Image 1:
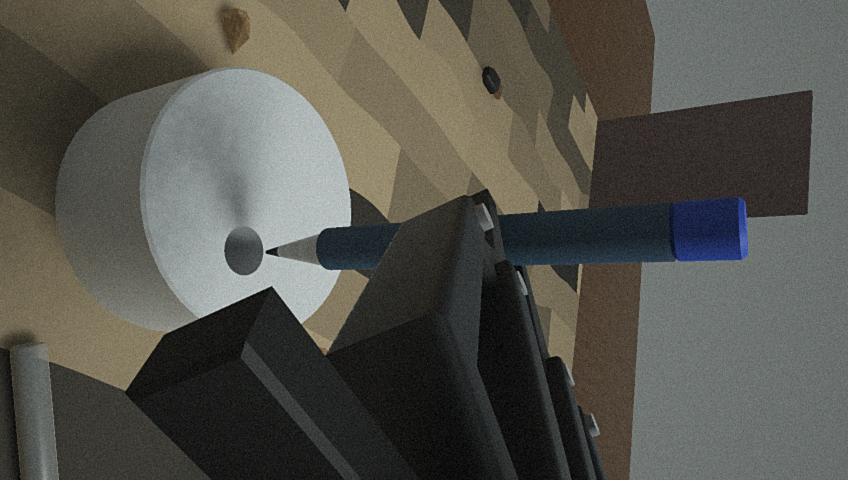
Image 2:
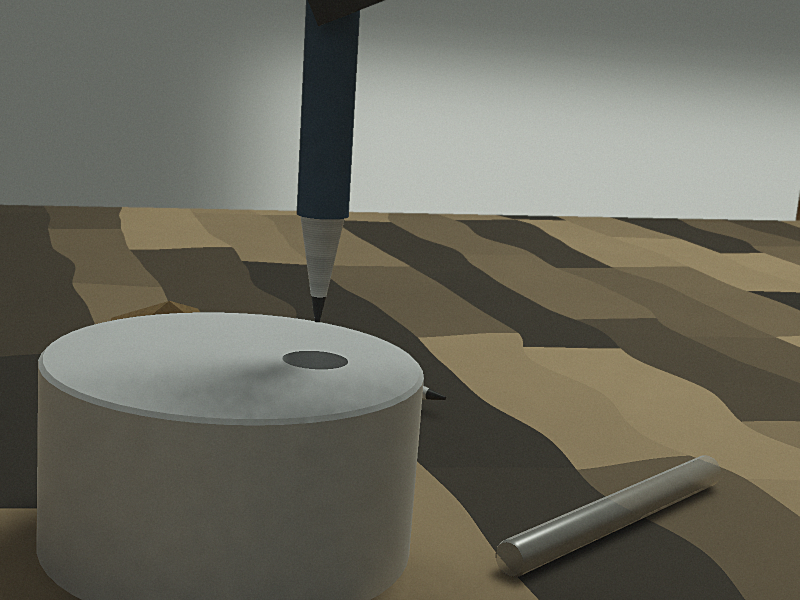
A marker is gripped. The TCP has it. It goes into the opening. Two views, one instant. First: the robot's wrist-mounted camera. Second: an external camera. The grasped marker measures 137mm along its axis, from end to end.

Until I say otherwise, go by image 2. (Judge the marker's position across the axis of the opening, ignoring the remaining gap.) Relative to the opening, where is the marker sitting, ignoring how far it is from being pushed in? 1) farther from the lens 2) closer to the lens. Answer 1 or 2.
1
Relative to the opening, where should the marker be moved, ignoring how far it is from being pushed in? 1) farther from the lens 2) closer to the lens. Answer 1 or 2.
2
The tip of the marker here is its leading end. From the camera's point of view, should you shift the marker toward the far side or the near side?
The near side
